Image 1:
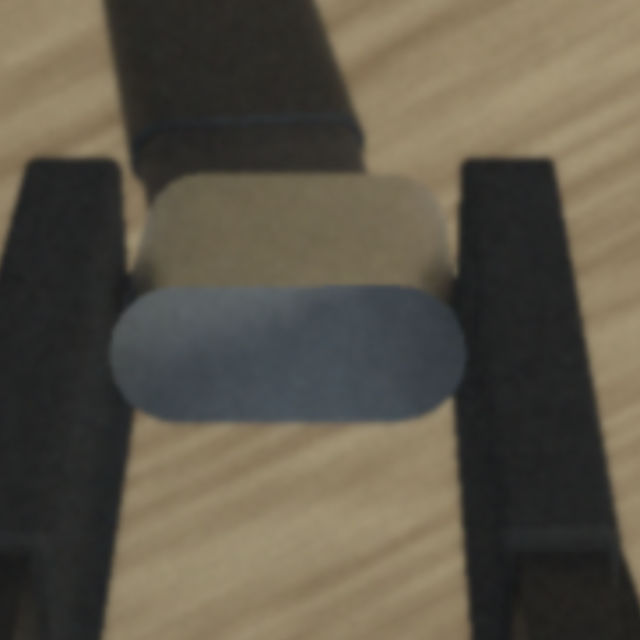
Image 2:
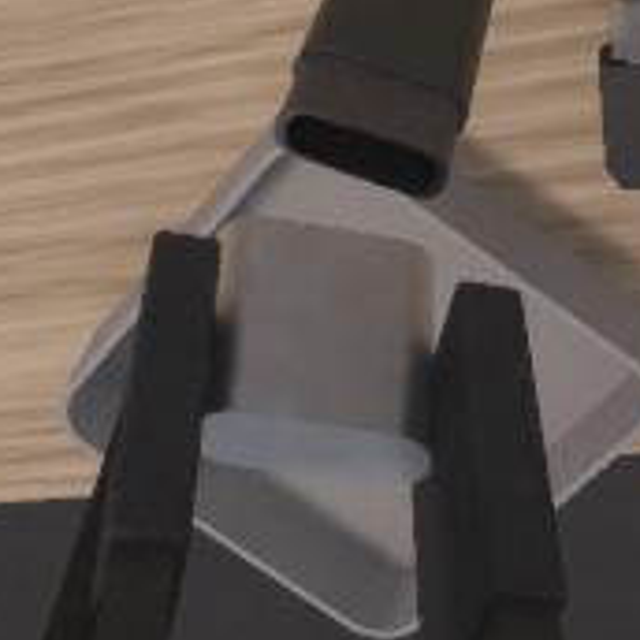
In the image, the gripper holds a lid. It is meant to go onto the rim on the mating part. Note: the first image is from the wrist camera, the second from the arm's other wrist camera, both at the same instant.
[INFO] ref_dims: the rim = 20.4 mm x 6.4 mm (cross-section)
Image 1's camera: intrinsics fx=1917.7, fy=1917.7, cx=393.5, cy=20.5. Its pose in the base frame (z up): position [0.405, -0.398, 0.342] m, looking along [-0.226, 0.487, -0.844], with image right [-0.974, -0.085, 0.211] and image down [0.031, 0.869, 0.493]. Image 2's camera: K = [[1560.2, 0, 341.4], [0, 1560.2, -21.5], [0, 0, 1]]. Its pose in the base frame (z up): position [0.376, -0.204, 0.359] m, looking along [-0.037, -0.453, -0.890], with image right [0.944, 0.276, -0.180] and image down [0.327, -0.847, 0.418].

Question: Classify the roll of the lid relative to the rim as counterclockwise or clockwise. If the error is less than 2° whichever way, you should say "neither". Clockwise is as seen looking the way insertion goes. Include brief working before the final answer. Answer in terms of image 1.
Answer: Across its leading end, its midline runs from (146, 233) to (446, 232)
Matched to the rim, that would run from (146, 226) to (446, 238)
So it's rolled about 3° counterclockwise
So: counterclockwise

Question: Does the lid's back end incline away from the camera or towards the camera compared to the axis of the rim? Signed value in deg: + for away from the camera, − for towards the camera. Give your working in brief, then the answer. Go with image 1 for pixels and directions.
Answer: Leading end at (296, 232)
20 mm back along its center line: (290, 332)
If it were straight, that would be at (344, 396)
The difference has a component of 66.4 px towards the camera
At about 10.75 px/mm, that's 66.4 / 10.75 = 6.2 mm
Its back end leans asin(6.2 / 20) = 18° that way, so its leading end points away from the camera
So: -18

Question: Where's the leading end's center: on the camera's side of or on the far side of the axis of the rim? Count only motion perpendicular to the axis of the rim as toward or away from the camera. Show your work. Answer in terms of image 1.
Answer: Image 1: leading end at (296, 232), rim at (272, 241)
Image 2: leading end at (325, 253), rim at (360, 154)
Let g be the gap along the axis, d the offset away from image 1's camera, and s the offset to the right in image 1
s ≈ 2.1 mm
In image 1 it looks -0.2 mm out along the axis: 0.61 g + 0.79 d - 0.01 s = -0.2
In image 2 it looks 11.5 mm out along the axis: 0.54 g - 0.81 d + 0.21 s = 11.5
Solving: g = 9.3 mm, d = -7.4 mm
So: camera's side

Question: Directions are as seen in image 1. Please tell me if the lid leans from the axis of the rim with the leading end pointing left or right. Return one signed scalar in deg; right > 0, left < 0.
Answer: 7

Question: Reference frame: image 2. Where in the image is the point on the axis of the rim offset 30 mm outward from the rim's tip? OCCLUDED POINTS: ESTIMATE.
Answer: (307, 316)

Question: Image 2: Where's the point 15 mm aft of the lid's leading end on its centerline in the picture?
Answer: (317, 371)

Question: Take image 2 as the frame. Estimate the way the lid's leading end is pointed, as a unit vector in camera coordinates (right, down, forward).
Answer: [0.05, -0.68, 0.73]

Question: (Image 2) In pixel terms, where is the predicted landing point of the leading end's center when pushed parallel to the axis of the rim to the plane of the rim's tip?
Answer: (341, 207)

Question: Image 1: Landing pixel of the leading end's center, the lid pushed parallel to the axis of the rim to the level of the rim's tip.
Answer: (278, 168)

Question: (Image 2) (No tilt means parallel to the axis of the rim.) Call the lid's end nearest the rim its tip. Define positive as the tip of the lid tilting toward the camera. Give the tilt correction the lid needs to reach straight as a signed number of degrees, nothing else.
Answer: -16
